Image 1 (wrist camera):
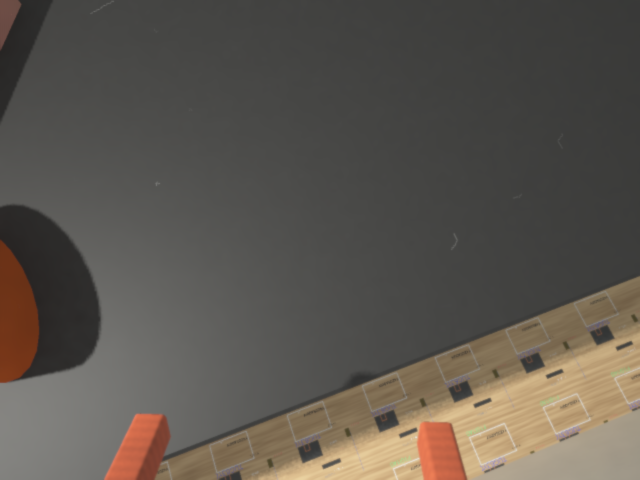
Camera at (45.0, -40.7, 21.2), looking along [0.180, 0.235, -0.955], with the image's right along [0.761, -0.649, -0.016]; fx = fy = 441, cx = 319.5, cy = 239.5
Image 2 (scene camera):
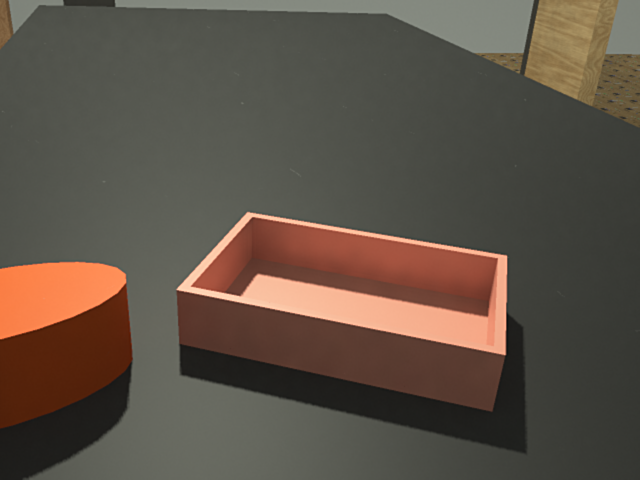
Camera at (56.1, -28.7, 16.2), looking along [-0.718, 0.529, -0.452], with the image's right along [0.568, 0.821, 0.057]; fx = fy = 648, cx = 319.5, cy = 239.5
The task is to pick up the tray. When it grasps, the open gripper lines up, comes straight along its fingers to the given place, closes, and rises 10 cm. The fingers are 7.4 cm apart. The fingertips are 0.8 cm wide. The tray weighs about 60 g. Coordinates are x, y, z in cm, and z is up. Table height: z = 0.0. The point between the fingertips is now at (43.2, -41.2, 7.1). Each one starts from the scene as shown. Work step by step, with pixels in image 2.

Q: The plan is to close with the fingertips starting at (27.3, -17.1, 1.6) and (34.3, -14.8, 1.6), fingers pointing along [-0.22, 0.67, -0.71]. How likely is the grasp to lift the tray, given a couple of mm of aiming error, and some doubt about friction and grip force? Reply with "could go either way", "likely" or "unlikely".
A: Open fingertips: (171, 220) and (281, 269)
Their height above the table: 1.6 cm
Way in: clear.
The fingers overlap it by 1.7 cm from their tips.
Width at the pads: 1.1 cm
Once gripped, the pads press on it head-on.
Weight: about 60 g
Center of mass: (351, 305)
The pads can hold that.
Answer: likely

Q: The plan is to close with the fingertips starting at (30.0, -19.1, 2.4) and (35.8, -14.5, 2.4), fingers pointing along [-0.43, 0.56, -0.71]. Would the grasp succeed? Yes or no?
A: Open fingertips: (154, 236) and (305, 267)
Their height above the table: 2.4 cm
Way in: clear.
The fingers overlap it by 0.7 cm from their tips.
Width at the pads: 0.4 cm
Once gripped, the pads press on it head-on.
Weight: about 60 g
Center of mass: (351, 305)
The pads can hold that.
Answer: Yes

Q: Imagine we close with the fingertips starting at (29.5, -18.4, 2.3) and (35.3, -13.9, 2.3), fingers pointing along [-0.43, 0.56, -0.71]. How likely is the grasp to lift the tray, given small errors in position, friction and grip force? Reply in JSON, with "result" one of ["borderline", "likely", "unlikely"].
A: Open fingertips: (163, 229) and (311, 259)
Their height above the table: 2.3 cm
Way in: clear.
The fingers overlap it by 0.7 cm from their tips.
Width at the pads: 0.4 cm
Once gripped, the pads press on it head-on.
Weight: about 60 g
Center of mass: (351, 305)
The pads can hold that.
Answer: {"result": "likely"}

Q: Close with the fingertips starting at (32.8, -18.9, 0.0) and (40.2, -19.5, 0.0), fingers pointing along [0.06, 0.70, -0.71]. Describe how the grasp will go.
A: Open fingertips: (184, 306) and (253, 406)
Their height above the table: 0.0 cm
Way in: a finger hits the table at (165, 302).
Answer: A finger hits the table on the way in.
